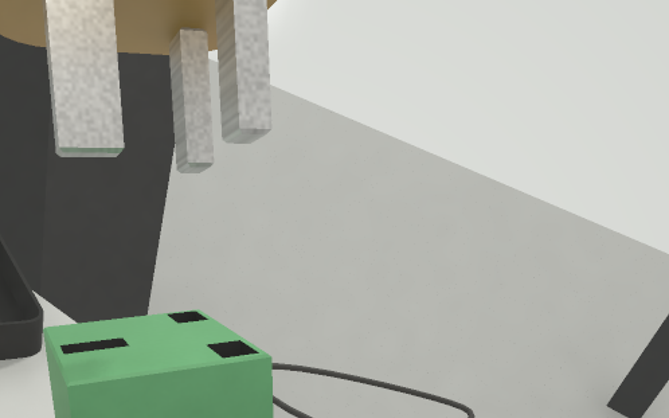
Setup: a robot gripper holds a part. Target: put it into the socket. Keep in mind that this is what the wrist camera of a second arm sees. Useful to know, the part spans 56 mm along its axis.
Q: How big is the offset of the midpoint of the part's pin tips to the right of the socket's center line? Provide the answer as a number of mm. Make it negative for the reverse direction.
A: 2.5

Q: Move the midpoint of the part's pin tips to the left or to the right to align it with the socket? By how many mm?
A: Left, 2.5 mm

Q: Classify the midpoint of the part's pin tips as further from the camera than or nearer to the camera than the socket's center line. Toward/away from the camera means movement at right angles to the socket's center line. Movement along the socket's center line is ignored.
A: Nearer

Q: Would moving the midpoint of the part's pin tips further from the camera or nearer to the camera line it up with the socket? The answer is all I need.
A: Further

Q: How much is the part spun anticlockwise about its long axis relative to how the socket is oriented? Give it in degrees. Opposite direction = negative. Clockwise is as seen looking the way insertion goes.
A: 0.0

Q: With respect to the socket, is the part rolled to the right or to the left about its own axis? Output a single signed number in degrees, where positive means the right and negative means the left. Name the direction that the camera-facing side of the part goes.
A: 0.0

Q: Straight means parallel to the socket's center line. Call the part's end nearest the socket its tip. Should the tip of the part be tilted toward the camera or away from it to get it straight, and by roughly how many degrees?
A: Away from the camera, 10.0°
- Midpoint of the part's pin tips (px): [148, 155]
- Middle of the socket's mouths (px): [145, 339]
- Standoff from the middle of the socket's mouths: 25.3 mm
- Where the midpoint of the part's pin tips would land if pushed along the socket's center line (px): [163, 343]
